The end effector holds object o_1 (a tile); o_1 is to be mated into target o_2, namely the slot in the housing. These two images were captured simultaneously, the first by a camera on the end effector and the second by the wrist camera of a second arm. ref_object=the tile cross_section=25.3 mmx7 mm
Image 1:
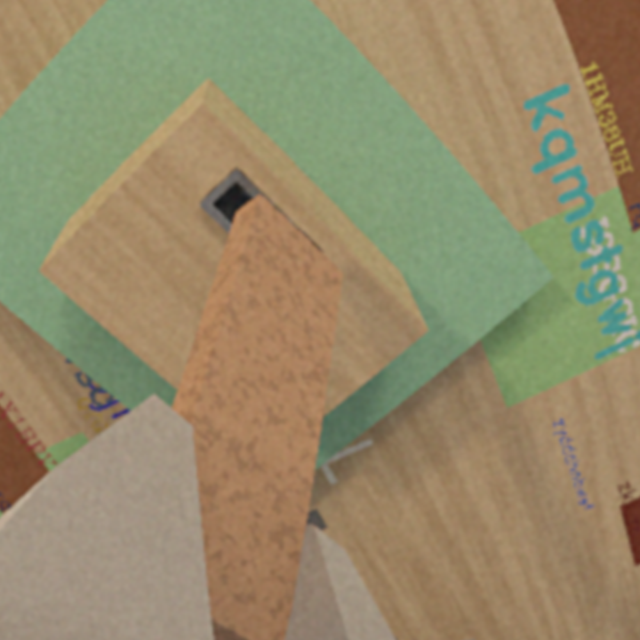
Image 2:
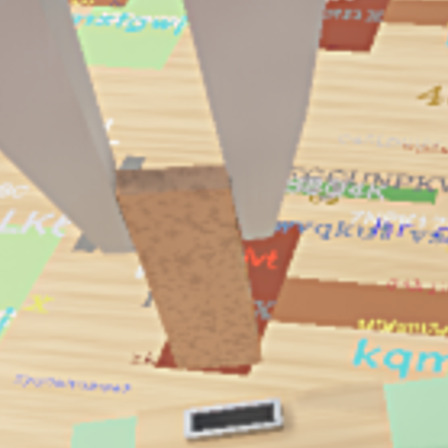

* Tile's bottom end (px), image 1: (290, 241)
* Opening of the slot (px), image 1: (263, 231)
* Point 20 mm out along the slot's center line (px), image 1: (266, 262)
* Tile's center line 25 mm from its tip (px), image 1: (273, 319)
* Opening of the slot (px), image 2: (232, 417)
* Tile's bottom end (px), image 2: (219, 357)
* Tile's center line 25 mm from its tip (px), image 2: (209, 317)
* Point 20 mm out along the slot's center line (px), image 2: (219, 373)
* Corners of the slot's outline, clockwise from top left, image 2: (191, 413), (273, 402), (274, 421), (191, 431)
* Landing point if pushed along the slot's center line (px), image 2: (232, 401)
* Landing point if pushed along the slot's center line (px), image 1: (285, 212)
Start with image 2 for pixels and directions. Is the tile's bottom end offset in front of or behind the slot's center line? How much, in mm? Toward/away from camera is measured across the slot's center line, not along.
7 mm behind
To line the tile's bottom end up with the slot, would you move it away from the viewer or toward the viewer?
Toward
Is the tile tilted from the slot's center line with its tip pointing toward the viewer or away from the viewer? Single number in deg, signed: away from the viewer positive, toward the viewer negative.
19
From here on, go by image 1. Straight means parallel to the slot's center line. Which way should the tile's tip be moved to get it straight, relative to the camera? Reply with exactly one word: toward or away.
away
